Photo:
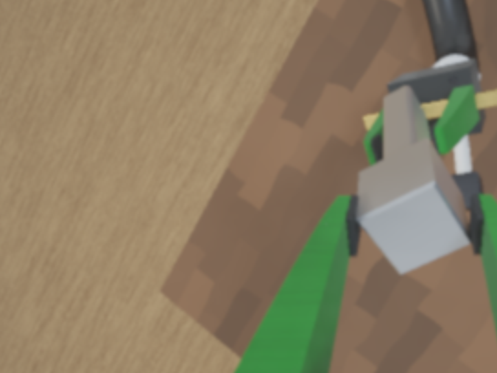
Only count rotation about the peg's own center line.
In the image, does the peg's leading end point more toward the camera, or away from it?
Away
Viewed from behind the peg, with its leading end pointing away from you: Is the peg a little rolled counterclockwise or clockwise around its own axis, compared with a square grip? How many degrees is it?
Counterclockwise, 28°
